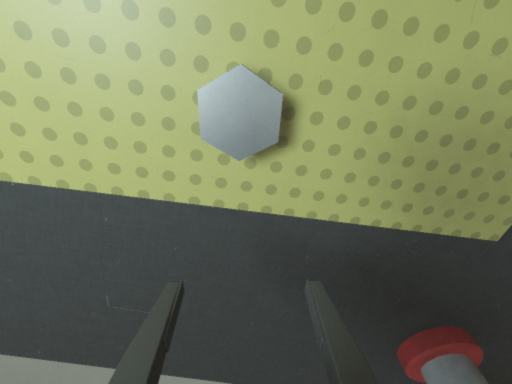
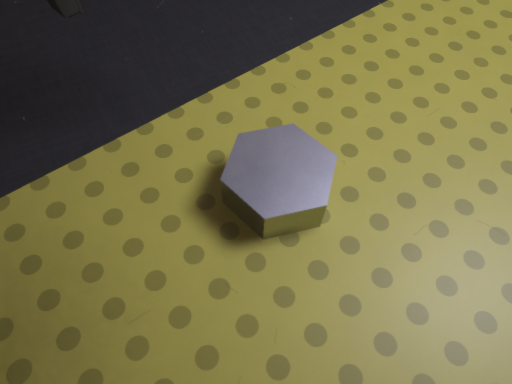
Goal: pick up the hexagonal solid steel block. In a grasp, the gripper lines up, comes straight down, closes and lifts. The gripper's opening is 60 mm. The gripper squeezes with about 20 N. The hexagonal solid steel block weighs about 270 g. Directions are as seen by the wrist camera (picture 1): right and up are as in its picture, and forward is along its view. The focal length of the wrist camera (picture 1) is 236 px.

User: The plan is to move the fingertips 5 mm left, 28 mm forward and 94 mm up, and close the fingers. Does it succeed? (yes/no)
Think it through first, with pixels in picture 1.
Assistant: Open fingertips: (189, 112) and (288, 114)
Their height above the table: 7 mm
Way in: clear.
The fingers overlap it by 12 mm from their tips.
Width at the pads: 45 mm
Once gripped, the pads press on it head-on.
Weight: about 270 g
Center of mass: (240, 114), 1 mm horizontally from the middle of where it's gripped
The pads can hold that.
Answer: yes
